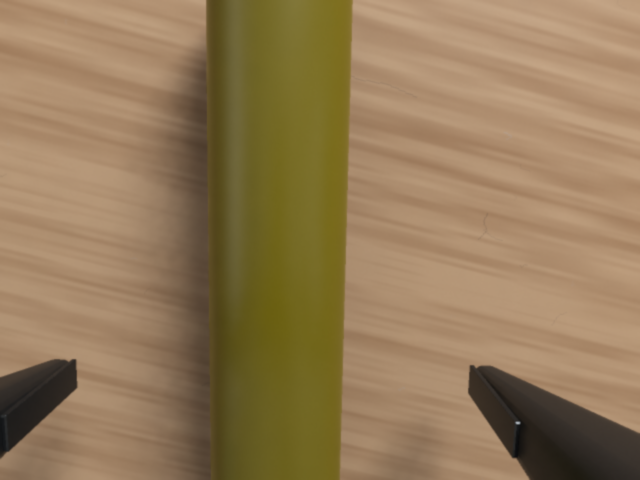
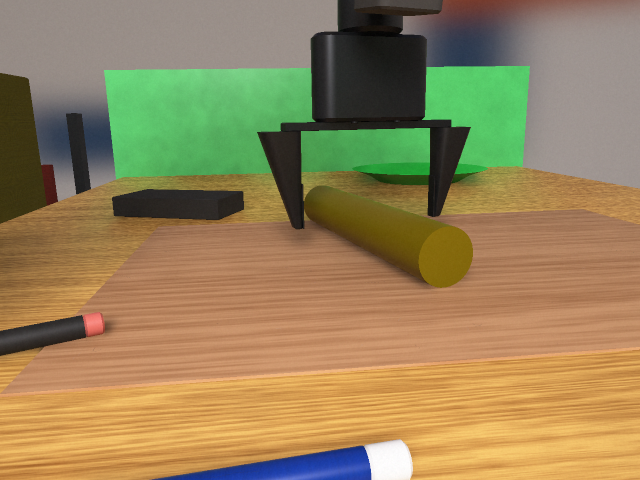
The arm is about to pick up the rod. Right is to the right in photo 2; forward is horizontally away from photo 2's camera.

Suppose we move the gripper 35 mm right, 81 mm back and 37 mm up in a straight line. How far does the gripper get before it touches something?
All the way
